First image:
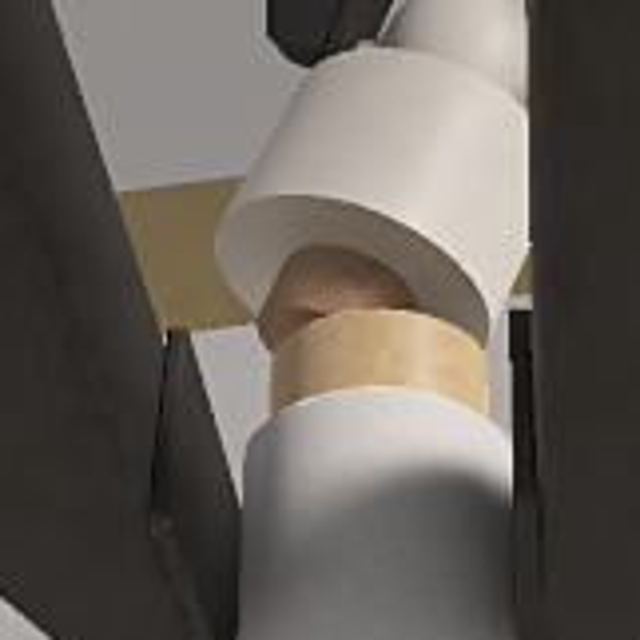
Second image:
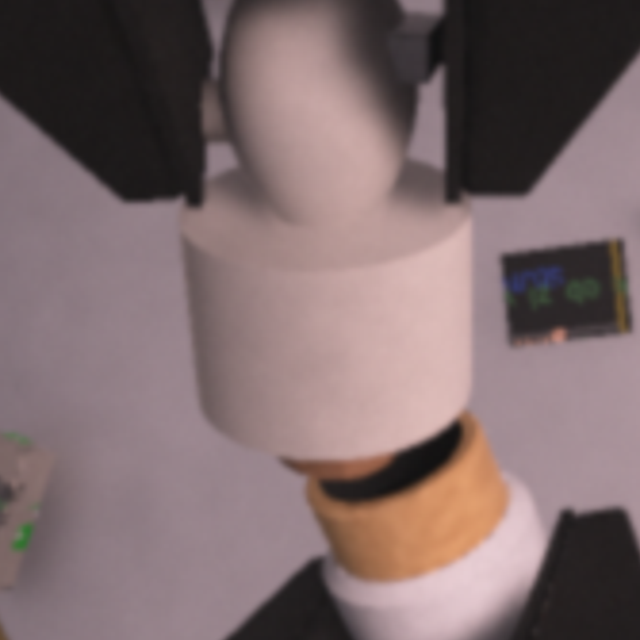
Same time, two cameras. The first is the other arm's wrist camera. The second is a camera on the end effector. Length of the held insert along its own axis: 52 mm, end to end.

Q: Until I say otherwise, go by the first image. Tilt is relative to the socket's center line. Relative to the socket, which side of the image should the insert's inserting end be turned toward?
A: Right

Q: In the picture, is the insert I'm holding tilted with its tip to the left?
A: Yes

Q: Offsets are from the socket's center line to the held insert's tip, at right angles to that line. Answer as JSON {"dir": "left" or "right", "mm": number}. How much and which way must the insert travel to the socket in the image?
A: {"dir": "right", "mm": 3.9}

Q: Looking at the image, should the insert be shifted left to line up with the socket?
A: No

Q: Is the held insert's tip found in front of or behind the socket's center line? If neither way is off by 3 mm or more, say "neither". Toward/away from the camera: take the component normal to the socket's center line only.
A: neither
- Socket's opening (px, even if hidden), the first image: (378, 365)
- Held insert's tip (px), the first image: (321, 348)
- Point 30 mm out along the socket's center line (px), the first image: (380, 55)
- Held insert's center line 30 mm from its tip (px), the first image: (467, 61)
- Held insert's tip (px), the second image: (336, 444)
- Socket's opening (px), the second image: (390, 455)
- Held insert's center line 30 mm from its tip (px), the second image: (318, 73)
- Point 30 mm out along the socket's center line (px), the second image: (228, 104)
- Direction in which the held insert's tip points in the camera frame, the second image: [0.04, 0.78, 0.63]
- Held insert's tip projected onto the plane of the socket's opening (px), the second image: (345, 462)
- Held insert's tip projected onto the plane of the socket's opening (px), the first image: (321, 369)
